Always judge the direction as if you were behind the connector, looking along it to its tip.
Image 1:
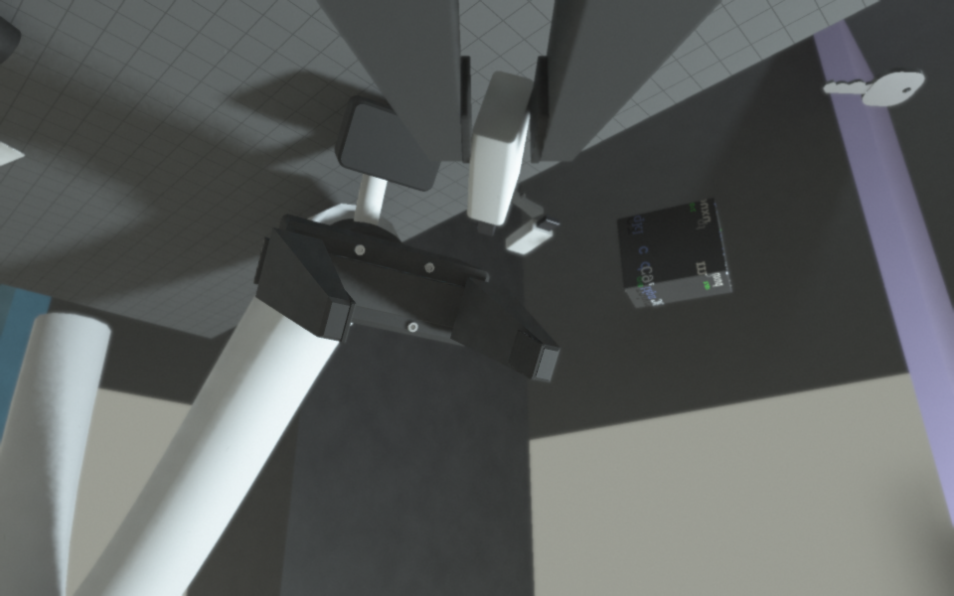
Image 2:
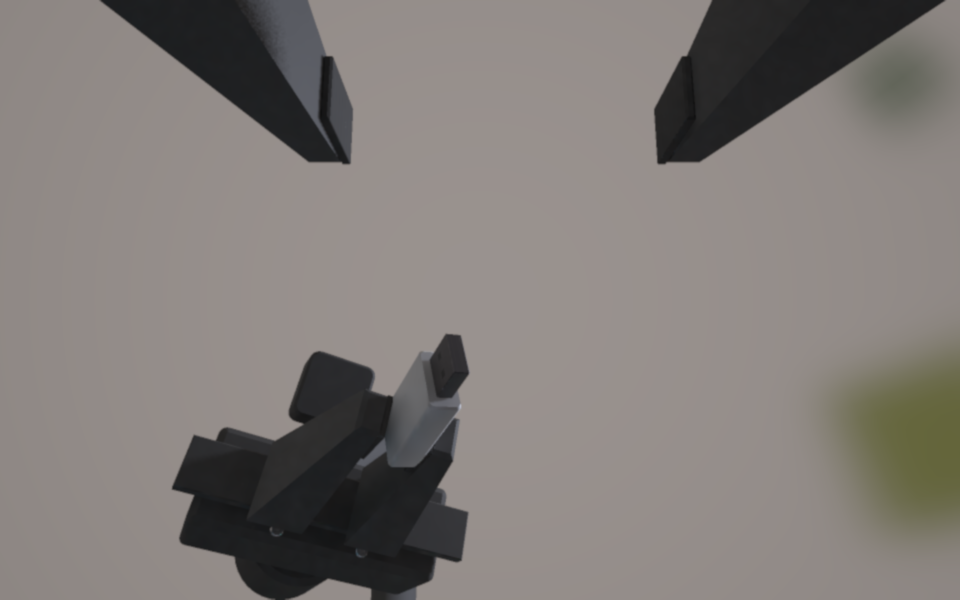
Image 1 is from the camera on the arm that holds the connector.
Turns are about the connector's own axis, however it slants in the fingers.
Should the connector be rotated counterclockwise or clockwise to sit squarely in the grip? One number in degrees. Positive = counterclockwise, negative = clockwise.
16
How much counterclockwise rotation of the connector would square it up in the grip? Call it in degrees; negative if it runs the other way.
16
